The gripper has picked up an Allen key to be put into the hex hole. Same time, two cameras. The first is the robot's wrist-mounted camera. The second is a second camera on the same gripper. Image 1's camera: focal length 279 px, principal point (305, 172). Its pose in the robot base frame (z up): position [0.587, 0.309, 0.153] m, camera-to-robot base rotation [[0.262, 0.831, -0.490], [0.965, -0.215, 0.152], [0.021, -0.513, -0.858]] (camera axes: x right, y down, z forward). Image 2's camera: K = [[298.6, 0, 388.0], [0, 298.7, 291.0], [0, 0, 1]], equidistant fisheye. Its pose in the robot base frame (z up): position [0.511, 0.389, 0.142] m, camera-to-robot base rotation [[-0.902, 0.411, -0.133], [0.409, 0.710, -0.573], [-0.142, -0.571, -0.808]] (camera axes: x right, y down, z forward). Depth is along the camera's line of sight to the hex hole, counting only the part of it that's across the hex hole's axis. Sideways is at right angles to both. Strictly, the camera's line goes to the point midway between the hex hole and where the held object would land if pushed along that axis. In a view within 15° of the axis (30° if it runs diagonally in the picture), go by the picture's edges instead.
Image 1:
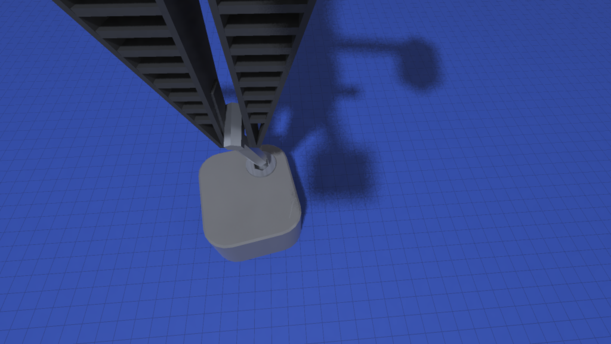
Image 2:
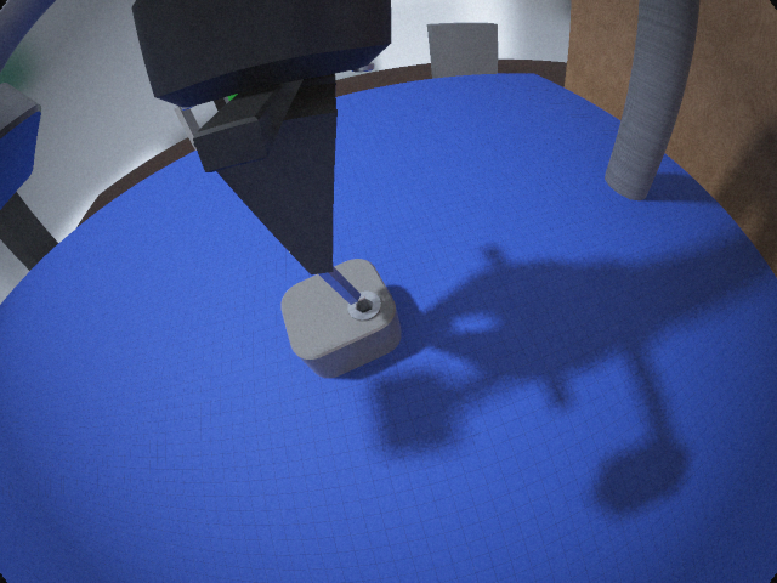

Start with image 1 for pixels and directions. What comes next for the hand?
Tilt the Allen key's tail end 12° right and 18° farther from the camera, pivoting on its tip. Twist it 15° counterclockwise, as seen from its tail end. Shift the Allen key 2.9 mm farther from the camera. Then slide it straight in.
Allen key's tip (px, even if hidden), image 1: (260, 159)
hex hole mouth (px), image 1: (260, 163)
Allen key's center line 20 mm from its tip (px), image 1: (247, 149)
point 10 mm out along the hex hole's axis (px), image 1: (258, 152)
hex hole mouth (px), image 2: (364, 305)
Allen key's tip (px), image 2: (354, 298)
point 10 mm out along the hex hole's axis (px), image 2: (359, 292)
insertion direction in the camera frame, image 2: [0.14, 0.57, 0.81]
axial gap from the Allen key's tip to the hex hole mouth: 7.8 mm
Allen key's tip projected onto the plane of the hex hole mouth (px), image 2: (358, 307)
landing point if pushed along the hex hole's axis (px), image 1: (262, 167)
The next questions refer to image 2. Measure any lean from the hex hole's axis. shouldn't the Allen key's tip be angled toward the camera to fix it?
no
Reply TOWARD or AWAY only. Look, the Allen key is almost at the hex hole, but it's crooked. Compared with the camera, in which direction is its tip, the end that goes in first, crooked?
TOWARD
